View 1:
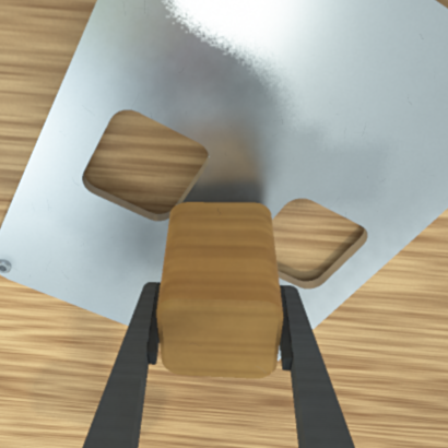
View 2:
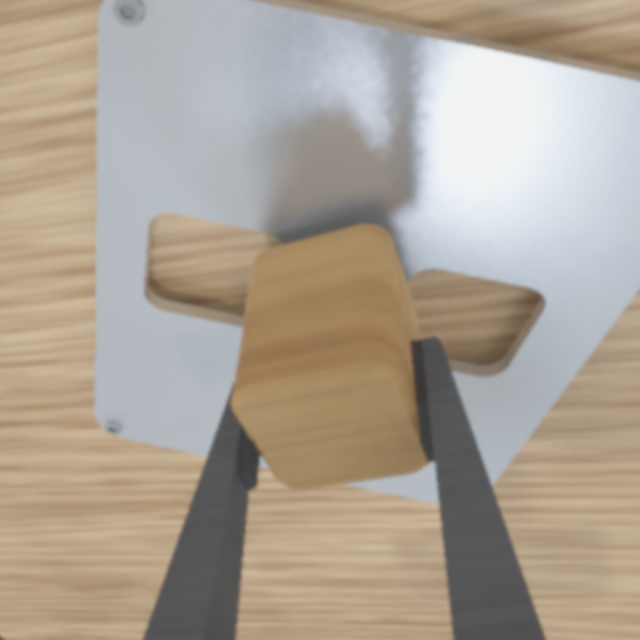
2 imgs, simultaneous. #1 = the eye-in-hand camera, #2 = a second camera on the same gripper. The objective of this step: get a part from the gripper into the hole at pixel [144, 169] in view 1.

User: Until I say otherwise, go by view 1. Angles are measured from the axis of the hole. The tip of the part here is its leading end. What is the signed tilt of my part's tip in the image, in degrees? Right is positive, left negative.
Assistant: 3°
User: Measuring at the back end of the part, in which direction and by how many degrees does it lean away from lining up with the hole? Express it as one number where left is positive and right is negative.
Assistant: +3°
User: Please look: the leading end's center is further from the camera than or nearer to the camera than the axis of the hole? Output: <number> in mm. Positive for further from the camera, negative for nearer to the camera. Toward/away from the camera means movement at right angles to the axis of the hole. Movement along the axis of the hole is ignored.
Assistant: 21.1
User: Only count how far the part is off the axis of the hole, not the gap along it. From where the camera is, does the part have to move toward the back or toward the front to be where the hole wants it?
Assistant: front
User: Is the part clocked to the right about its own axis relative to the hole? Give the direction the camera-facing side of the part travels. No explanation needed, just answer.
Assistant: No
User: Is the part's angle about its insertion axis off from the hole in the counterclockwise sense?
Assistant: Yes.
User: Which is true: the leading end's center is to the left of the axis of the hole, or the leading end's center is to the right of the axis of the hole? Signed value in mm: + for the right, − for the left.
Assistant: 22.5
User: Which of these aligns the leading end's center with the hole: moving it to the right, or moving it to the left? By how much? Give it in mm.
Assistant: 22.5 mm left
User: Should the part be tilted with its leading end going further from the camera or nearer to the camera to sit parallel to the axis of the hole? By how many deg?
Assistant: 2° further
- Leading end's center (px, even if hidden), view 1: (219, 239)
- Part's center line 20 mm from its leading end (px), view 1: (219, 287)
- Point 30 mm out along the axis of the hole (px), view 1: (134, 235)
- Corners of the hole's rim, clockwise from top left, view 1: (118, 102), (216, 152), (165, 226), (76, 186)
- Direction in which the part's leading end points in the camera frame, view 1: [0.10, -0.64, 0.77]
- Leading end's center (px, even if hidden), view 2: (335, 287)
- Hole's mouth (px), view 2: (459, 326)
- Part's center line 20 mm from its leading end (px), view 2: (334, 355)
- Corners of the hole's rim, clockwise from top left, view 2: (415, 263), (555, 292), (499, 381), (376, 355)
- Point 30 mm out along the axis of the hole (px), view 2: (472, 438)
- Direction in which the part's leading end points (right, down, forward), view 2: [0.10, -0.64, 0.77]
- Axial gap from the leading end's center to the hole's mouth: 4.3 mm
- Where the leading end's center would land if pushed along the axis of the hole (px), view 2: (336, 273)
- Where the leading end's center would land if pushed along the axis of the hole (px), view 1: (219, 230)
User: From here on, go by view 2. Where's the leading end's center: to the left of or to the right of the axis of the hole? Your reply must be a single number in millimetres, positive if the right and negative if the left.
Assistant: -26.0
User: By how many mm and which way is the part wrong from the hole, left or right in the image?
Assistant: 26.0 mm left
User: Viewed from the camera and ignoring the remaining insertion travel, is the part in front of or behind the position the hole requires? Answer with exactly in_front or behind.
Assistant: in_front
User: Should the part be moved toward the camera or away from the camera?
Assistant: away from the camera
